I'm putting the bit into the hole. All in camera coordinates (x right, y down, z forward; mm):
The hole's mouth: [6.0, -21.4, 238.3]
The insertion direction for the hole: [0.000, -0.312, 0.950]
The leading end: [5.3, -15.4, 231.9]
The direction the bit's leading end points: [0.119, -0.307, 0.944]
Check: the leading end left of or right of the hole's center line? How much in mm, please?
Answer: Left, 0.7 mm
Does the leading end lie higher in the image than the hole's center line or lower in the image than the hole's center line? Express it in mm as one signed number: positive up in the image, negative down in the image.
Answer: -3.7
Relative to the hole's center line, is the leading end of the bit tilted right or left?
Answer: Right
